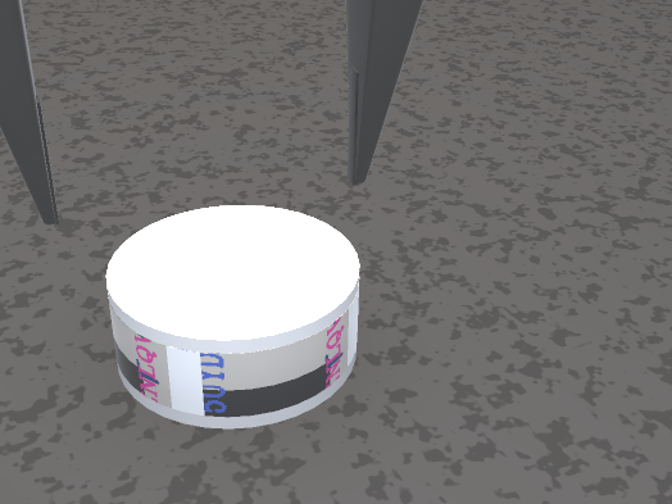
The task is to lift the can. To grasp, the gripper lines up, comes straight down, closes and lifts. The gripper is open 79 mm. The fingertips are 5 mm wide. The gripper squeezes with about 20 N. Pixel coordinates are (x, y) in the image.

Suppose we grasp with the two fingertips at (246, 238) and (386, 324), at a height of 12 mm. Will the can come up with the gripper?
No.
